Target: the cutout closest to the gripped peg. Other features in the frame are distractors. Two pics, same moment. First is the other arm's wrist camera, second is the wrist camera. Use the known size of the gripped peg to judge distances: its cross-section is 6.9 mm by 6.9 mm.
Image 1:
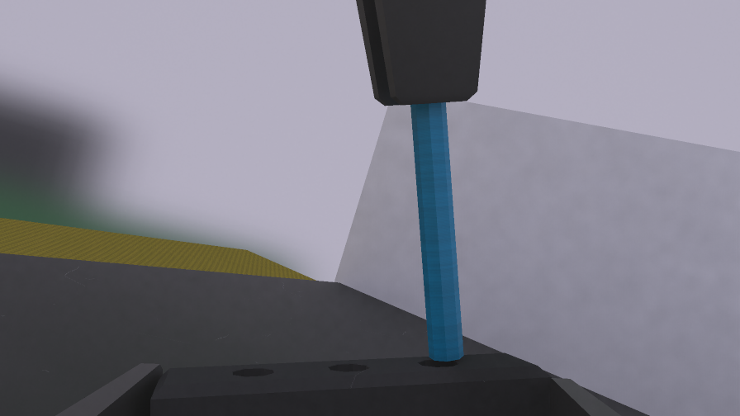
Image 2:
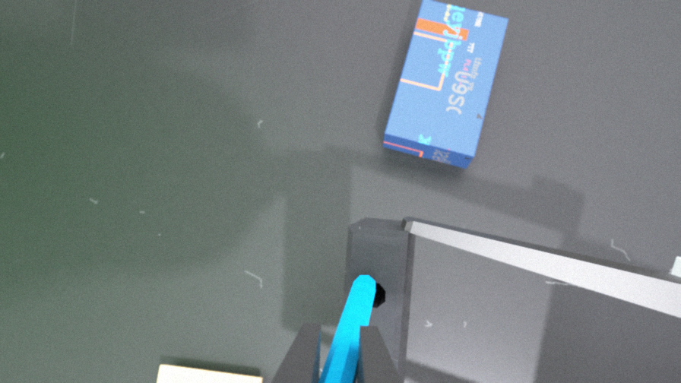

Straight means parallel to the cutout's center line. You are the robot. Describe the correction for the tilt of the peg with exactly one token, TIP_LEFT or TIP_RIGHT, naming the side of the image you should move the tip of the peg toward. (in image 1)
TIP_LEFT
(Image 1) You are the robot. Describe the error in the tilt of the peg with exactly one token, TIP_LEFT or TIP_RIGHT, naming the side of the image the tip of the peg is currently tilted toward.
TIP_RIGHT
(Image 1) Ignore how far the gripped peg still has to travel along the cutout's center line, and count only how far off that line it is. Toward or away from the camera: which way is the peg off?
Away from the camera
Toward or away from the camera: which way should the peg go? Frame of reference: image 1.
Toward the camera
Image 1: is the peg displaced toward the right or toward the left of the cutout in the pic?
toward the right
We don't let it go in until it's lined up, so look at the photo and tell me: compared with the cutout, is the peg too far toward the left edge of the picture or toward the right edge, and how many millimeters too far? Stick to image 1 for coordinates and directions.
Toward the right edge, 1.8 mm
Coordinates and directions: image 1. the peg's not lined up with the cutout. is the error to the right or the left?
to the right
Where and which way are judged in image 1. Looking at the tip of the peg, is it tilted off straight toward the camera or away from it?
Away
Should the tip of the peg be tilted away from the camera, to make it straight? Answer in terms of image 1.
No
